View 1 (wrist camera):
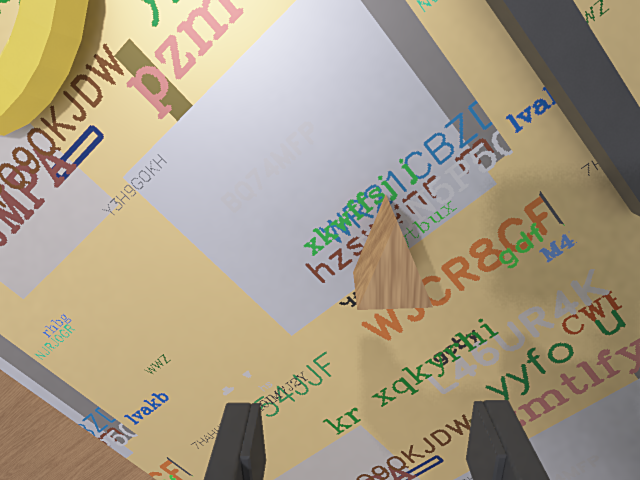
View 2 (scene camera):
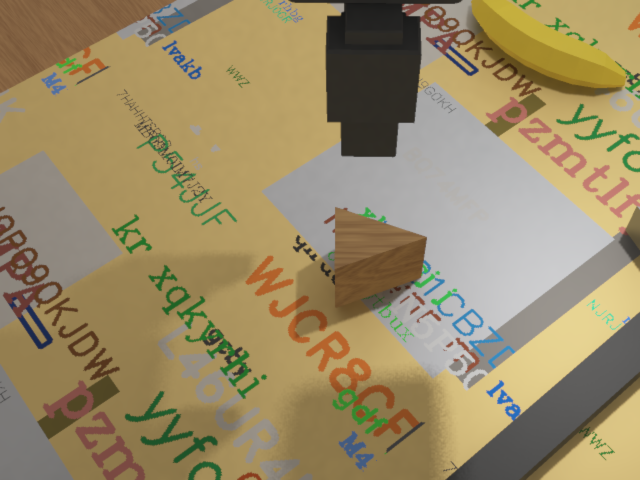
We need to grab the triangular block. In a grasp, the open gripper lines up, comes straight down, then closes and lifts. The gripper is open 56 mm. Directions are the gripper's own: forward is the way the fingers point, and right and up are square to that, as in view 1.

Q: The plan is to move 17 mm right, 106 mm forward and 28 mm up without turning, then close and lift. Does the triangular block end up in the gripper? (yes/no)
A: yes

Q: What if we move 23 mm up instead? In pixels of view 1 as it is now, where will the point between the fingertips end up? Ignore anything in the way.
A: (366, 363)

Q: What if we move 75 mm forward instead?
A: (352, 293)

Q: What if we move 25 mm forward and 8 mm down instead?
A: (359, 390)

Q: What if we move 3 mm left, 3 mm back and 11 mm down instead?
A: (354, 470)

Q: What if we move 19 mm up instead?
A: (366, 373)

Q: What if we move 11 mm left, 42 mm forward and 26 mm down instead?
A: (327, 395)

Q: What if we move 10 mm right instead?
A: (401, 430)

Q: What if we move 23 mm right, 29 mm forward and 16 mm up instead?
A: (430, 319)
